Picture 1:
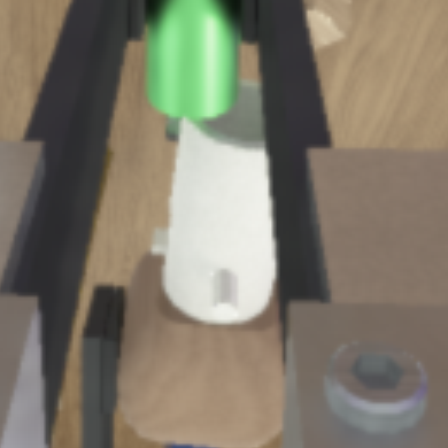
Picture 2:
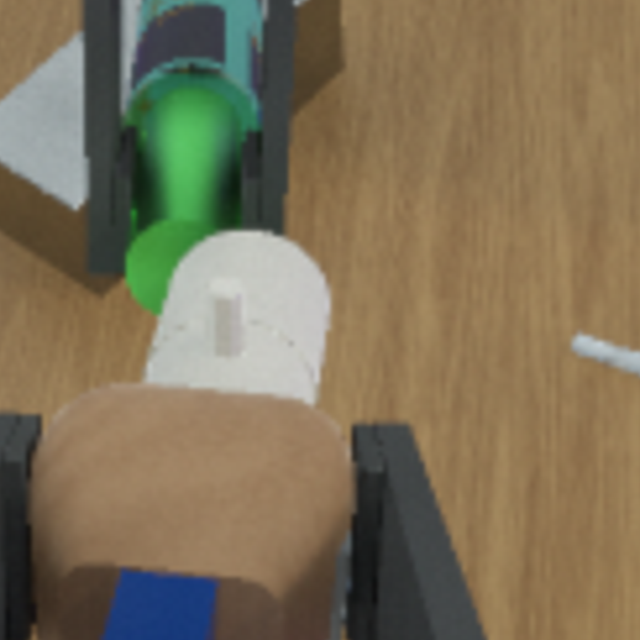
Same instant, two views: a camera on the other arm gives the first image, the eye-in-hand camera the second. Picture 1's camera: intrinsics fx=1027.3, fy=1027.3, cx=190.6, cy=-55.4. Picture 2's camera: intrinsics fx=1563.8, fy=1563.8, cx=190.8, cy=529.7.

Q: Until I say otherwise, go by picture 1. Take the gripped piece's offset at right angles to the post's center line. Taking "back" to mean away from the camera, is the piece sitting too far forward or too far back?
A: too far back

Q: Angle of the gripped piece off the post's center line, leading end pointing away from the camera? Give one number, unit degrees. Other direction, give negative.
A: 0

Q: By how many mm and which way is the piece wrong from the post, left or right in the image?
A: 9 mm right

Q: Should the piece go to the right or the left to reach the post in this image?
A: The left

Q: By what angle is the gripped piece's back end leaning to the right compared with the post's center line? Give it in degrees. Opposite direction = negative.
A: -6

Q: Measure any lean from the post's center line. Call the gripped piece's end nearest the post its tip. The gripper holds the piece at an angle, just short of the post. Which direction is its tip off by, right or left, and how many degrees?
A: Right, 6 degrees
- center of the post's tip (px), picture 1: [192, 91]
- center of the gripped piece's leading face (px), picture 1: [245, 112]
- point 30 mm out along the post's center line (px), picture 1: [191, 231]
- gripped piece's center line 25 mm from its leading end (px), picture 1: [226, 225]
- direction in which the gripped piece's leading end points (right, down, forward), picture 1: [0.12, -0.90, -0.43]
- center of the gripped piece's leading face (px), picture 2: [249, 301]
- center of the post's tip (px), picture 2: [182, 271]
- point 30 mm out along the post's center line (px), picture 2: [173, 394]
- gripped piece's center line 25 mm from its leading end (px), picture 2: [225, 406]
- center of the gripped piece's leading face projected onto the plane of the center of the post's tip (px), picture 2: [249, 283]
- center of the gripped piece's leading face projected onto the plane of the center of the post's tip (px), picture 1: [246, 87]
